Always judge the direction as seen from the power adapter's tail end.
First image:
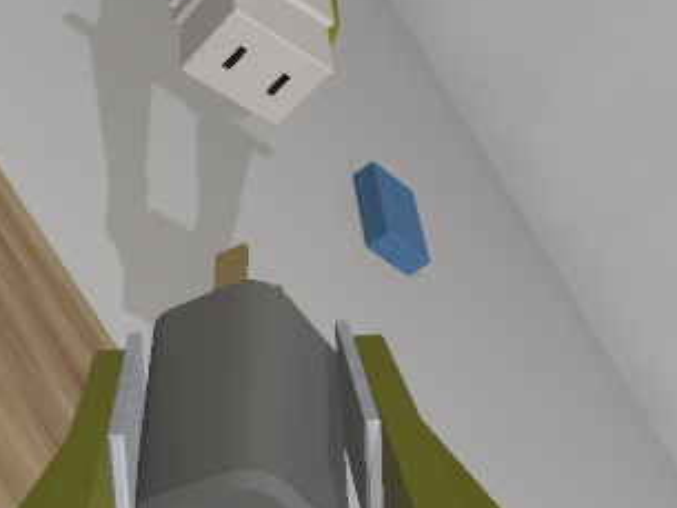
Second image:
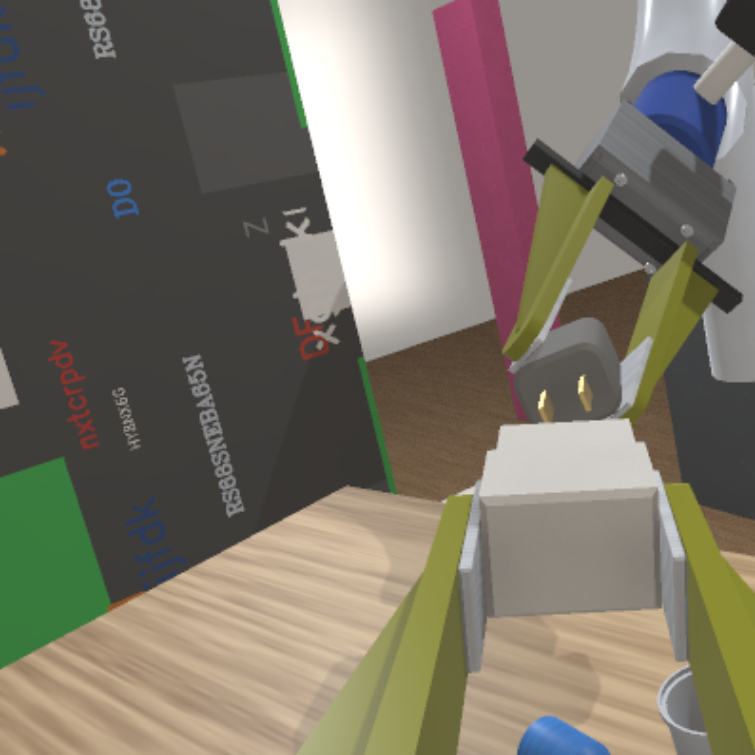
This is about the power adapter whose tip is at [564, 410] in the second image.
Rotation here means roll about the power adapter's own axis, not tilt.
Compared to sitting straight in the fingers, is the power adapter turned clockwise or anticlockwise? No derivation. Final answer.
anticlockwise

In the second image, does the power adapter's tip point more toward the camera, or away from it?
toward
